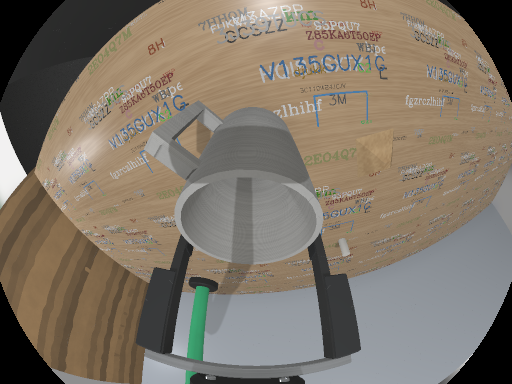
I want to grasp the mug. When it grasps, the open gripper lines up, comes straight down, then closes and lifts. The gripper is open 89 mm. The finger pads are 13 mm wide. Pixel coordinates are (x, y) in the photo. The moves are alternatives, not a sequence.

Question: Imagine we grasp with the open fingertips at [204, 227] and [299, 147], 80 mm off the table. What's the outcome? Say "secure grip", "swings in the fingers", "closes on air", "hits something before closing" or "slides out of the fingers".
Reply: secure grip

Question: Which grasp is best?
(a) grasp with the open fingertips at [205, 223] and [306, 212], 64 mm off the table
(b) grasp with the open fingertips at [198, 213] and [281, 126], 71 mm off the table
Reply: (b)

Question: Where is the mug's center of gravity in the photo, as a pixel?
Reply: [245, 164]

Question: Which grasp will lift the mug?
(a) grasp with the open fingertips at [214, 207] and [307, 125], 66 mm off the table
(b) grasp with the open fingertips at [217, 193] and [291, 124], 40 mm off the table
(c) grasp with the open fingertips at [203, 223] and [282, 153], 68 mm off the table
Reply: (b)

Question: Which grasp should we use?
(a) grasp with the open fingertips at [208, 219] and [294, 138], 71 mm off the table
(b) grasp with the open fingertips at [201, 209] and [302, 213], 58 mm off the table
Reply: (a)

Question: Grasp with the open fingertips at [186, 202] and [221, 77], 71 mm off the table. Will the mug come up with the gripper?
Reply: Yes.

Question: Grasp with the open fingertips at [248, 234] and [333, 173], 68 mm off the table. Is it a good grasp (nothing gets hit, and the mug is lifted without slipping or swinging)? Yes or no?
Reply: No

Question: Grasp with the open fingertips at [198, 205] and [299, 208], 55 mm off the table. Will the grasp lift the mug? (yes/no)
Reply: no
